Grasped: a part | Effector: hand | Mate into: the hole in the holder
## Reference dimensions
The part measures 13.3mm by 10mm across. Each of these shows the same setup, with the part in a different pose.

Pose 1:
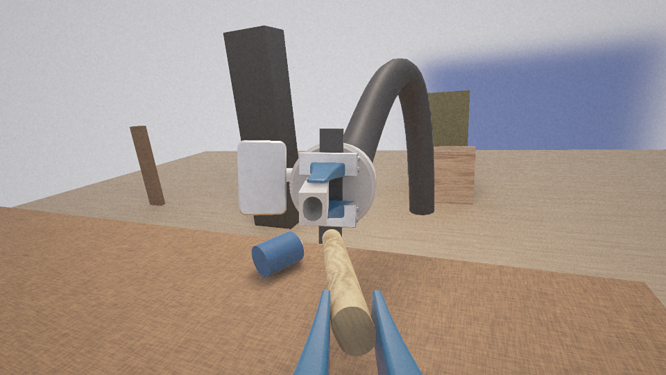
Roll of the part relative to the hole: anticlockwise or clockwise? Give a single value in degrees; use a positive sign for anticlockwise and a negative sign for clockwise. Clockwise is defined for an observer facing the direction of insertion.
25.7

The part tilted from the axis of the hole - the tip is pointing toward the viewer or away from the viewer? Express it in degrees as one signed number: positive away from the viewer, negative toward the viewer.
6.4

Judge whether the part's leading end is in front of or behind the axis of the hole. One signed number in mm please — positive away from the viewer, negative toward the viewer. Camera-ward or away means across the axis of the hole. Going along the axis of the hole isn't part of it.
12.7

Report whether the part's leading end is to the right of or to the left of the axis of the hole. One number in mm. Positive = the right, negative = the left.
13.3

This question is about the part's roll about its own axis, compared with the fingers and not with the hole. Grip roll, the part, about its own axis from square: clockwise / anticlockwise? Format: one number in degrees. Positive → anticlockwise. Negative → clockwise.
25.9
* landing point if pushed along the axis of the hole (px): (333, 234)

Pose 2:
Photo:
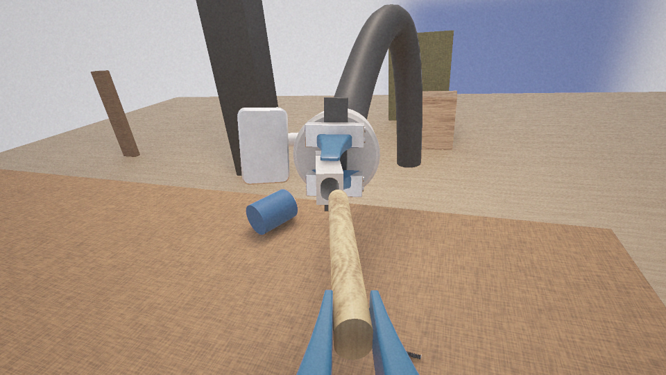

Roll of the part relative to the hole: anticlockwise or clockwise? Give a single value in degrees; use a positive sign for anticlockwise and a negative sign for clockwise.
-0.1

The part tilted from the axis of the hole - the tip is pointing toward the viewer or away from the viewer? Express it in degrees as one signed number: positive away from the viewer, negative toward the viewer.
0.4

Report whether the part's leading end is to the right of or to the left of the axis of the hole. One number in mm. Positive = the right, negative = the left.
3.4

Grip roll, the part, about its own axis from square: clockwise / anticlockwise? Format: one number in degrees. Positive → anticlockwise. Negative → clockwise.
0.0
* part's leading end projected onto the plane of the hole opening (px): (335, 188)

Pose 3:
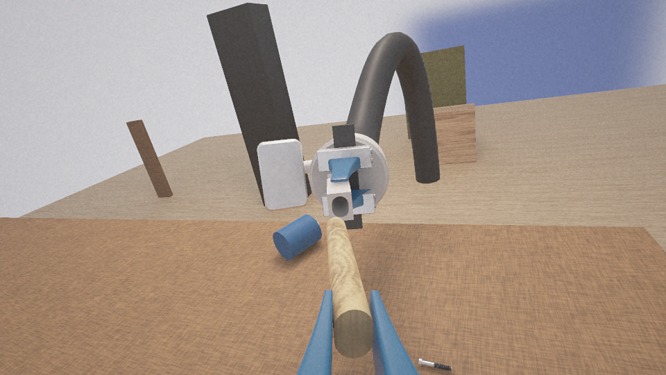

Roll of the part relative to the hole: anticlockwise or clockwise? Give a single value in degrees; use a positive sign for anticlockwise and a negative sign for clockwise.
-6.2

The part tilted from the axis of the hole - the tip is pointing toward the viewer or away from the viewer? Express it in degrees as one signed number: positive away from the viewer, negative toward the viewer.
6.2

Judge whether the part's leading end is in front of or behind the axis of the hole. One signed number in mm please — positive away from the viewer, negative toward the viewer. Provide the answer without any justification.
-0.6

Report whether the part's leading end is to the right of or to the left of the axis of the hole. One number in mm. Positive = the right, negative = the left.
-3.4

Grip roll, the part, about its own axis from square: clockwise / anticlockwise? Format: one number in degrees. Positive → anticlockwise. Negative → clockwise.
0.2
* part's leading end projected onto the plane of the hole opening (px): (335, 206)

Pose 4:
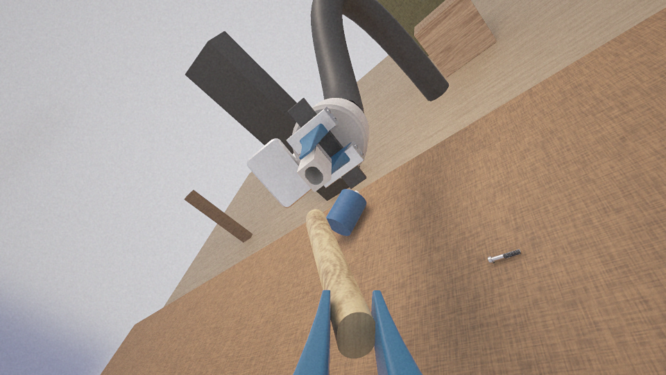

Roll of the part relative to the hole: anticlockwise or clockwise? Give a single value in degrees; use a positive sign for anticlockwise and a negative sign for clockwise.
-39.2

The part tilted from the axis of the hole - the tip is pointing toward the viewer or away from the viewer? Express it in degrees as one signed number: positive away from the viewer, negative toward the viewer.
8.5

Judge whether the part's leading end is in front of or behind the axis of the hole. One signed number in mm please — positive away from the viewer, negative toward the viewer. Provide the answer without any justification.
4.6

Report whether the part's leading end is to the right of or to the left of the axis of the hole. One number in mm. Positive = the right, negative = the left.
4.6

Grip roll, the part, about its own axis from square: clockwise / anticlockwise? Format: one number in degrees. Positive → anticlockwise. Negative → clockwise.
0.7
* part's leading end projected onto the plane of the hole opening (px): (319, 183)

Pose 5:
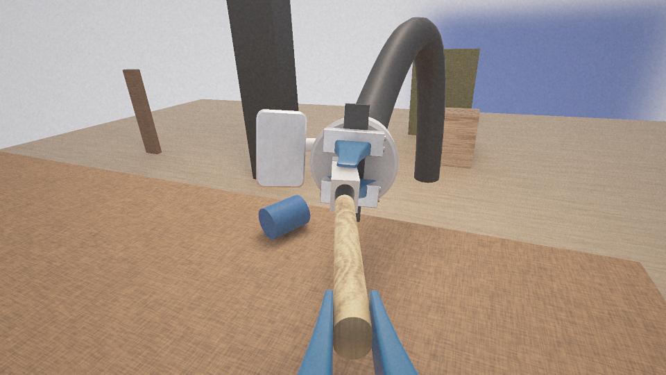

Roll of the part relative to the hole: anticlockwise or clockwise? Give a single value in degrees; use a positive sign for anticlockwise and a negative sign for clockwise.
2.9

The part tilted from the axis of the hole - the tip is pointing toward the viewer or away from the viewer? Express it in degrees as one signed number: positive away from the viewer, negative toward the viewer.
0.5

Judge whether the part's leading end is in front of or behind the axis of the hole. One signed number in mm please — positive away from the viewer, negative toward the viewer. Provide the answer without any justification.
1.9

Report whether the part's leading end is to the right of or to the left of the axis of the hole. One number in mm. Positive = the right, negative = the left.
-0.4

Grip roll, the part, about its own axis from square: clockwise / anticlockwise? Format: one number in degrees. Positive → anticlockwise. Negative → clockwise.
0.0
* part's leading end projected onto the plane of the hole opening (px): (344, 200)

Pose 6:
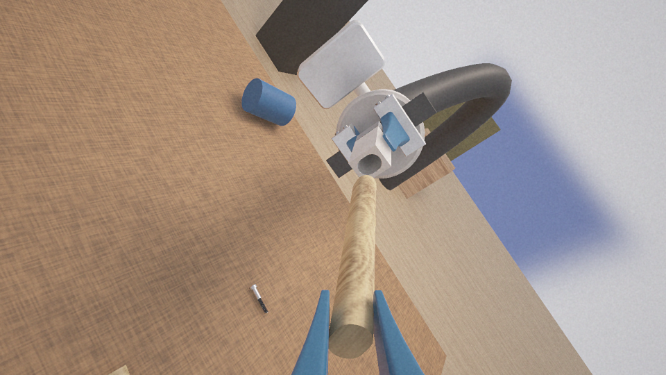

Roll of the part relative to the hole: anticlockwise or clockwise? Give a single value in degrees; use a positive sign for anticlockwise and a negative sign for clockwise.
21.6

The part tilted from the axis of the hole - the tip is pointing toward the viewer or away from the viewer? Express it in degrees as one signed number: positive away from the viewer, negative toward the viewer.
-0.5

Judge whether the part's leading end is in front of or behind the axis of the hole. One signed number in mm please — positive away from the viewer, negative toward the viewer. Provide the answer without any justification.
2.6

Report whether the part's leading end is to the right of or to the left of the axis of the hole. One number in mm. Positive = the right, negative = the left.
-0.8

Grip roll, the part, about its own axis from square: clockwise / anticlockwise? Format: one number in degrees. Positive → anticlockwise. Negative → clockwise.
-30.2
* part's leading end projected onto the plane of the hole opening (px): (367, 168)

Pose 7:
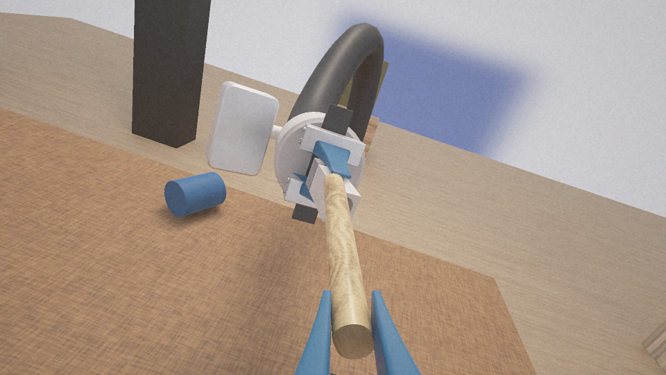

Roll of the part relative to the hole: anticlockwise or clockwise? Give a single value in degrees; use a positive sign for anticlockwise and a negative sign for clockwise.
37.5

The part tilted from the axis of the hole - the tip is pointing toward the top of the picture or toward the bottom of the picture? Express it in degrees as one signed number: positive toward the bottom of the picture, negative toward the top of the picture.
-3.0

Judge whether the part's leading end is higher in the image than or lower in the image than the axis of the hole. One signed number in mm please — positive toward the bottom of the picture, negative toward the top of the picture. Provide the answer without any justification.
-14.5

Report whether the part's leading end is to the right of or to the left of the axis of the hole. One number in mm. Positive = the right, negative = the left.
-4.5

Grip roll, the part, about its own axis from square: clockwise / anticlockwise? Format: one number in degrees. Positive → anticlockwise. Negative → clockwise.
16.9
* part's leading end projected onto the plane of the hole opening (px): (333, 184)

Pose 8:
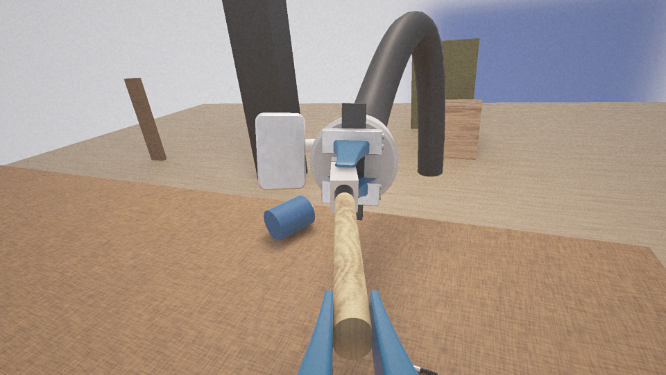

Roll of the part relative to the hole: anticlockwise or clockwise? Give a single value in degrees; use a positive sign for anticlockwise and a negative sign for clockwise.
0.0

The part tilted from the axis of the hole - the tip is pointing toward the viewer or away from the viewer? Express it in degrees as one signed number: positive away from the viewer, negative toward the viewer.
0.0

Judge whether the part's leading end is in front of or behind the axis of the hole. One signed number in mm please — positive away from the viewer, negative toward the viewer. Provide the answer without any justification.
0.0

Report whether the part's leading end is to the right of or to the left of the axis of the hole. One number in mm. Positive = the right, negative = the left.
0.0

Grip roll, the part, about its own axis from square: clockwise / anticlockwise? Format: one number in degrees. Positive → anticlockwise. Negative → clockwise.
0.0
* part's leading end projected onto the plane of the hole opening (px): (344, 196)
